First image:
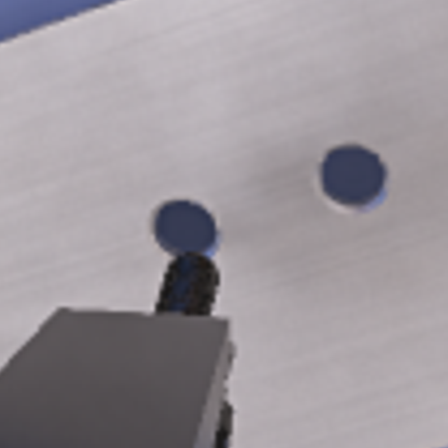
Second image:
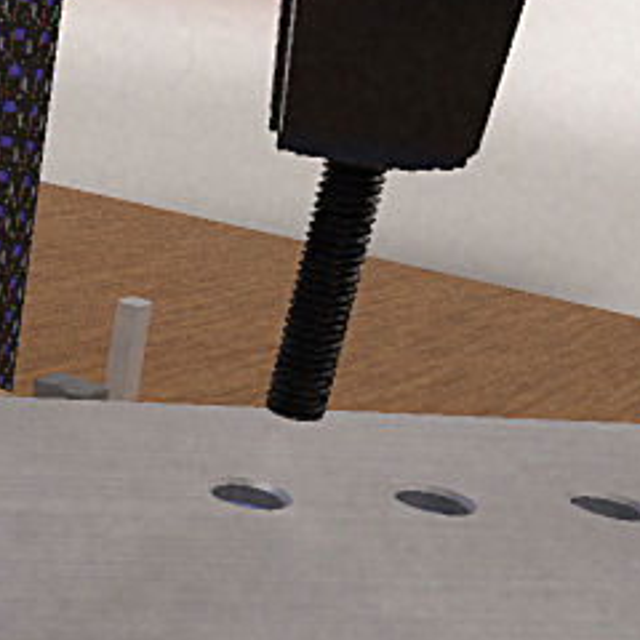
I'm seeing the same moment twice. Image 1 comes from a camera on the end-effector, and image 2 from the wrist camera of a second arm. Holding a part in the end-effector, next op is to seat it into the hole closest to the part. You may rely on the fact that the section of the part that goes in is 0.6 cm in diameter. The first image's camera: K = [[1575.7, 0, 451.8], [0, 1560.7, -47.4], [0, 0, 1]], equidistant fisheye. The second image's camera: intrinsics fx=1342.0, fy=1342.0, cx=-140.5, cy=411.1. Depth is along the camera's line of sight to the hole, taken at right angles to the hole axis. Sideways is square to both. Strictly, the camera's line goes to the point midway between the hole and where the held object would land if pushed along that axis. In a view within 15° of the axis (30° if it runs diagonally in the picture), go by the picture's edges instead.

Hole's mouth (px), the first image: [183, 232]
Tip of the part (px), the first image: [193, 274]
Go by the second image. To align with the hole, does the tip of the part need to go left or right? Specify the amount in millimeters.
Left, 2.7 mm
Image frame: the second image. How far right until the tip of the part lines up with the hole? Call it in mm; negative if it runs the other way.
-2.7
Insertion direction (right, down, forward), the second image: [-0.09, 0.94, 0.33]
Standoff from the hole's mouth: 9.5 mm
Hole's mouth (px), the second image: [248, 492]
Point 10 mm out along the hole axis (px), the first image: [167, 271]
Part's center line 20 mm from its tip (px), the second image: [343, 215]
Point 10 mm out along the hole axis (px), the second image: [267, 400]
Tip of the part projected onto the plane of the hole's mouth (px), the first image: [207, 236]
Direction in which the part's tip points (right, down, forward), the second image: [-0.11, 0.92, 0.39]
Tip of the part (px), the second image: [294, 410]
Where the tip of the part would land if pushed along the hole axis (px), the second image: [276, 498]
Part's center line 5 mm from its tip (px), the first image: [186, 297]
